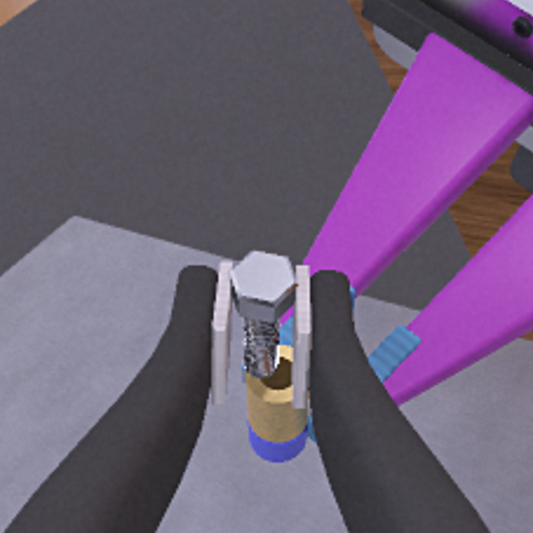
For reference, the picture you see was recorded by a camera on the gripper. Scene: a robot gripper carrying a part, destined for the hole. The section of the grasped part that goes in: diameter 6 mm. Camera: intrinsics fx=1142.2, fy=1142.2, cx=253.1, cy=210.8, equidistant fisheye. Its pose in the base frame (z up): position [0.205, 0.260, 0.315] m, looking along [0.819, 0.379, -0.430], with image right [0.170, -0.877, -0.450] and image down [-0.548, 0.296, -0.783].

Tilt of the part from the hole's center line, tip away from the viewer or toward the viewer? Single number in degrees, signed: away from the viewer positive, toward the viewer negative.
-0.4
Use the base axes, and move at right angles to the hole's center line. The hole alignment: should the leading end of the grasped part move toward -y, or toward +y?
-y
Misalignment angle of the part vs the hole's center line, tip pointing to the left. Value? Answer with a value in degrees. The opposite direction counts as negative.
+1.8
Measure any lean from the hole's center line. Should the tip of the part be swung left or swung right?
It should be swung right.
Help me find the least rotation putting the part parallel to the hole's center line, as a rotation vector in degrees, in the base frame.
[-2, 0, -1]
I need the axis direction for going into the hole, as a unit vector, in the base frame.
[0.36, 0.46, -0.81]
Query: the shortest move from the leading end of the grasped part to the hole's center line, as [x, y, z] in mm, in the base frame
[0.1, -2.7, -1.5]
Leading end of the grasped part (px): (260, 363)
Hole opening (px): (278, 373)
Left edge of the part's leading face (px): (243, 363)
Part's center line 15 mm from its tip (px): (262, 320)
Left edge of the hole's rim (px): (259, 373)
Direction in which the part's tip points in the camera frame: [-0.01, 0.58, 0.81]
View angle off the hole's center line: 26.9°
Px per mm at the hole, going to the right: 5.8
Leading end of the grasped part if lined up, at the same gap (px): (278, 365)
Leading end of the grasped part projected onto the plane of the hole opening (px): (260, 371)
